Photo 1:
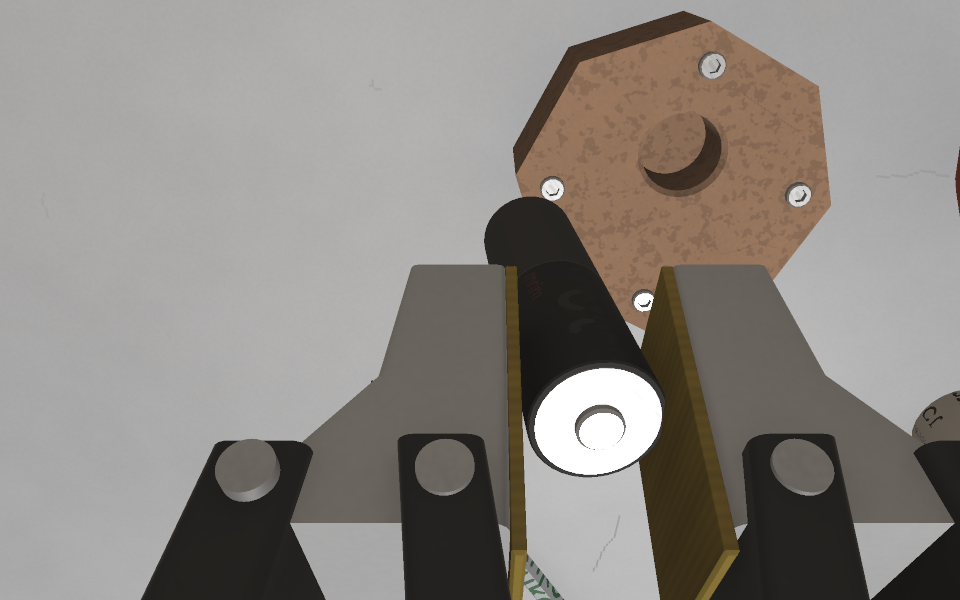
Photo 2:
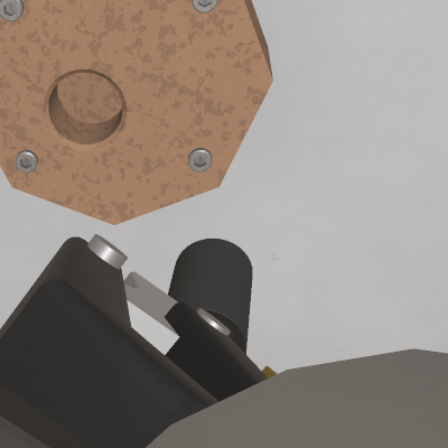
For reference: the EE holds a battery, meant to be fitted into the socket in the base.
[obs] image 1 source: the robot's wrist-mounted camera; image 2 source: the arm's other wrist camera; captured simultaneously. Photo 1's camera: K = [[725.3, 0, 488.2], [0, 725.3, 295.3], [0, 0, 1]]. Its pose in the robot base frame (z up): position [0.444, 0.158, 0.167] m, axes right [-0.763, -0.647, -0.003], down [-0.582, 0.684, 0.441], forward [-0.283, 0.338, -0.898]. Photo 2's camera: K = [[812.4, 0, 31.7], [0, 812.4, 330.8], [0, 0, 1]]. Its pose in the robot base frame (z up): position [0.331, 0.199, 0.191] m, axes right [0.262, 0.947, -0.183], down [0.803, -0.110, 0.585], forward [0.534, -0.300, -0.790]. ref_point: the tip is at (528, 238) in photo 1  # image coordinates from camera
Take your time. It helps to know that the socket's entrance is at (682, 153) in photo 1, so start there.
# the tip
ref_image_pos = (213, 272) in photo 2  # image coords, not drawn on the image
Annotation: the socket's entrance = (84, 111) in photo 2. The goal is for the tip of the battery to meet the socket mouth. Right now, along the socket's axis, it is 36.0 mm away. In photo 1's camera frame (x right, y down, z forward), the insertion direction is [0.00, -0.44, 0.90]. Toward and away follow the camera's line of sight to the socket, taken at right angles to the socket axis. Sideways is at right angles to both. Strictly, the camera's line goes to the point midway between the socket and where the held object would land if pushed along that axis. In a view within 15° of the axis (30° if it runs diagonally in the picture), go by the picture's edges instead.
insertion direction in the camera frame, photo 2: [0.18, -0.59, 0.79]
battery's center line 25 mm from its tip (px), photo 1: (554, 308)
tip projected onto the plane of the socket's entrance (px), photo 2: (214, 186)

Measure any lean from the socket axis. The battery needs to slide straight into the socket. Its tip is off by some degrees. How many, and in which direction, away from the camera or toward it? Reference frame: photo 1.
3 degrees, toward the camera.

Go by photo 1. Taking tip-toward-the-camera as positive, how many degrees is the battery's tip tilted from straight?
3 degrees
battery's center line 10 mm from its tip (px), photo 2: (208, 298)
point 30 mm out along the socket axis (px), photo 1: (725, 201)
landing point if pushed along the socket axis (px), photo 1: (520, 173)
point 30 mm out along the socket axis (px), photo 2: (63, 171)

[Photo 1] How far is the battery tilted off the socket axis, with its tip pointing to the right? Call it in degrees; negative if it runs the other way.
-5

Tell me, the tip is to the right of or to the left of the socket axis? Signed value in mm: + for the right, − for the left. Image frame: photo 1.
-30.9
